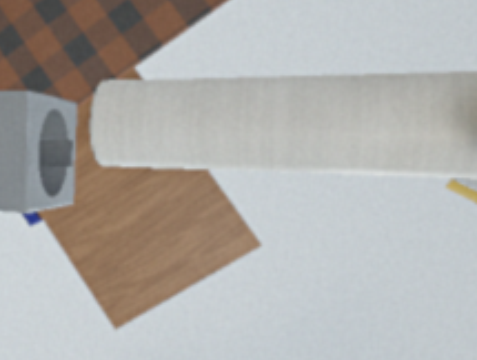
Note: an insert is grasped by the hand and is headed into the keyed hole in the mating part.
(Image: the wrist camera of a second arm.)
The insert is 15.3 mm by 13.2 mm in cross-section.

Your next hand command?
Roll the insert 10° counterclockwise, as seen from its back end. Shift the insert 4.8 mm down in the image. Then push it straight in.
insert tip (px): [101, 123]
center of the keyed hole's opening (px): [54, 152]
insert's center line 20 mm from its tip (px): [239, 123]
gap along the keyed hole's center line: 7.6 mm
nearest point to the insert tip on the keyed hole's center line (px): [100, 154]
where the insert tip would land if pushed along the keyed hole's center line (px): [55, 123]
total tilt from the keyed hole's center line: 0°
